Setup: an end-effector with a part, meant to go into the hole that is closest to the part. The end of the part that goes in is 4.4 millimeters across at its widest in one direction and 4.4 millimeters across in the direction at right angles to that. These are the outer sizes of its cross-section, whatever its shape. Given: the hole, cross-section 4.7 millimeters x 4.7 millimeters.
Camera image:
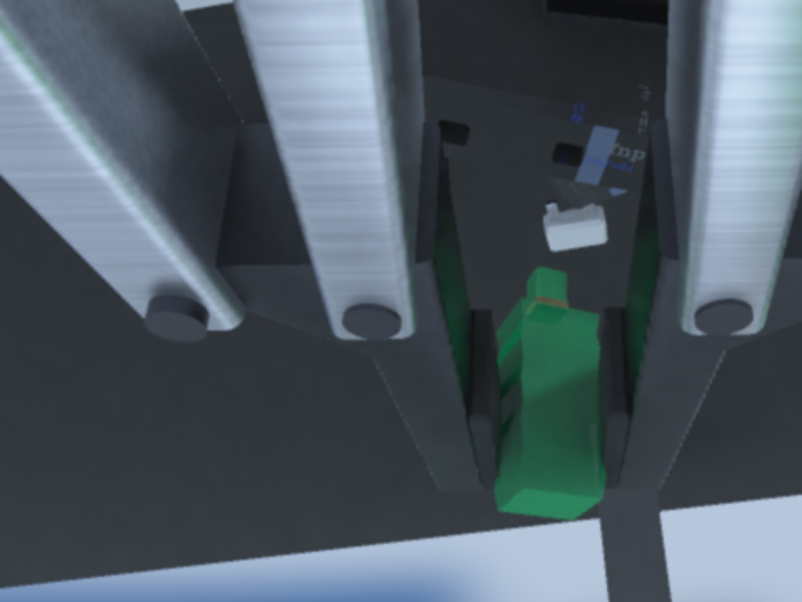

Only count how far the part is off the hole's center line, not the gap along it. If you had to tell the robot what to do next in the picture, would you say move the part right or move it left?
I'd say move it right.
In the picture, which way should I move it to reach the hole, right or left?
right
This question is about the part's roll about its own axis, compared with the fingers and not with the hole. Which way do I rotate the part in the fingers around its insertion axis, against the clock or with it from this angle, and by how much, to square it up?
Against the clock, 23°
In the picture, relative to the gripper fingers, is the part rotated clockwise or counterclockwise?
It's rotated clockwise.
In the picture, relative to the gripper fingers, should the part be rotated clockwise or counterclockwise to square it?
It should be rotated counterclockwise.
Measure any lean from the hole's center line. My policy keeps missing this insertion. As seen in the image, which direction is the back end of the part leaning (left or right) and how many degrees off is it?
Right, 4 degrees
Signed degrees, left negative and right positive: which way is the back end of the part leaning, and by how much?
+4°
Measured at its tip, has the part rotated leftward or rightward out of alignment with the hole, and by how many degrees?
Leftward, 4°
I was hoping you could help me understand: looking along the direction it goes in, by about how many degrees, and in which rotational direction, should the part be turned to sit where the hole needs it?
12° counterclockwise
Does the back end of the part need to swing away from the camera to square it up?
Yes
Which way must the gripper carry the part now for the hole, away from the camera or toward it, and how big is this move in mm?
Away from the camera, 3.9 mm.
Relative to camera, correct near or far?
Far
